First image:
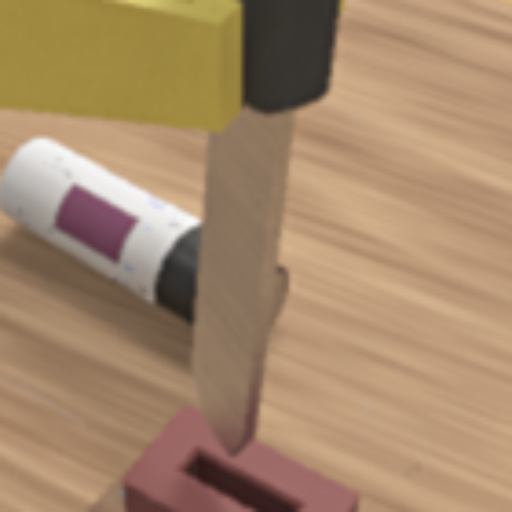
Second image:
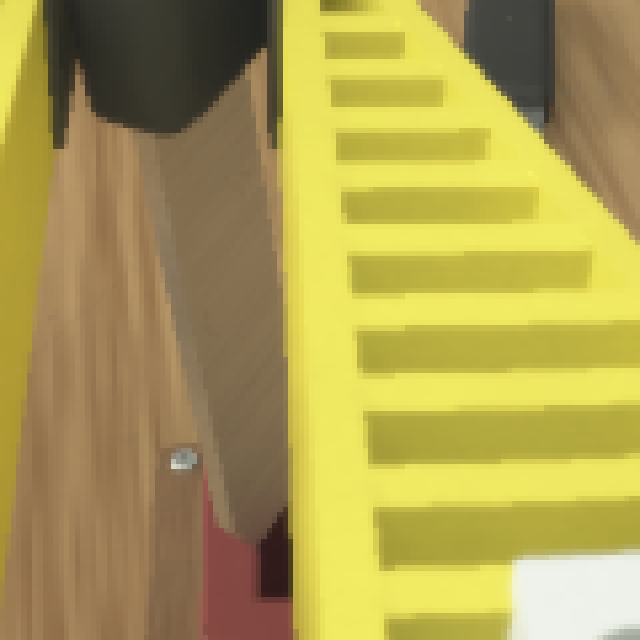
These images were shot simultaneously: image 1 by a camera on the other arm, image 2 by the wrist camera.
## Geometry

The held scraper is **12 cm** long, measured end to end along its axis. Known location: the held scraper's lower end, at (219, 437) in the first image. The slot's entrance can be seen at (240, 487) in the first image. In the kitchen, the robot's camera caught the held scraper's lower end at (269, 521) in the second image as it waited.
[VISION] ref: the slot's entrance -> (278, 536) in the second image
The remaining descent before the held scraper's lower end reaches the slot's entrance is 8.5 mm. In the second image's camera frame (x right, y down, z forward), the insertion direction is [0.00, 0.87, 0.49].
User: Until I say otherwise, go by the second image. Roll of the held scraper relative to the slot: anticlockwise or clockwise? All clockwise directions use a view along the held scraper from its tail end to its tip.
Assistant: Clockwise
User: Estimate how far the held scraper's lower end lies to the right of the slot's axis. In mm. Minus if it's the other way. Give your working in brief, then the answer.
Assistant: Tip at (269, 521), slot at (278, 536)
Gap along the axis ≈ 8.5 mm
Pushed straight in, it lands at (268, 565)
Its miss has a component of 8.5 px to the left
Scale that way ≈ 8.09 px/mm
Offset = 8.5 / 8.09 = 1.1 mm
So: -1.1
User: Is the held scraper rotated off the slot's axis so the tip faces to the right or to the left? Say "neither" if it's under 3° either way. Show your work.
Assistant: Tip at (269, 521)
50 mm back along its center line: (210, 198)
If it were straight, that would be at (276, 193)
The difference has a component of 66.1 px to the left
At about 10.0 px/mm, that's 66.1 / 10.0 = 6.6 mm
Its tail end leans asin(6.6 / 50) = 8° that way, so its tip points to the right
So: Right
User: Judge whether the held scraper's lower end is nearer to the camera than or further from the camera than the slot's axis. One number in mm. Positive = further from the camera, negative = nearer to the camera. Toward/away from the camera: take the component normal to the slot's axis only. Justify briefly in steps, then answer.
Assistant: The second image: tip at (269, 521), slot at (278, 536)
The first image: tip at (219, 437), slot at (240, 487)
Let g be the gap along the axis, d the offset away from the second image's camera, and s the offset to the right in the second image
s ≈ -1.1 mm
In the second image it looks 1.9 mm out along the axis: 0.65 g + 0.76 d = 1.9
In the first image it looks 7.7 mm out along the axis: 0.56 g - 0.46 d - 0.68 s = 7.7
Solving: g = 8.5 mm, d = -4.8 mm
So: -4.8
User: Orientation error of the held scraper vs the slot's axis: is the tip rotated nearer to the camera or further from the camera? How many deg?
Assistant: 1° further
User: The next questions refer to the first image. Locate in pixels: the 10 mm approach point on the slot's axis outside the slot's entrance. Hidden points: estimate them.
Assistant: (241, 450)
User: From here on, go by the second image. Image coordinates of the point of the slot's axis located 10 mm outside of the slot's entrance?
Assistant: (279, 484)
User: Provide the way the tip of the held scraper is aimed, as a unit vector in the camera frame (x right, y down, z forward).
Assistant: [0.13, 0.86, 0.48]
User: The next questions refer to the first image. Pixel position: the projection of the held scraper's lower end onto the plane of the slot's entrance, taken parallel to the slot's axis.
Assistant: (219, 468)
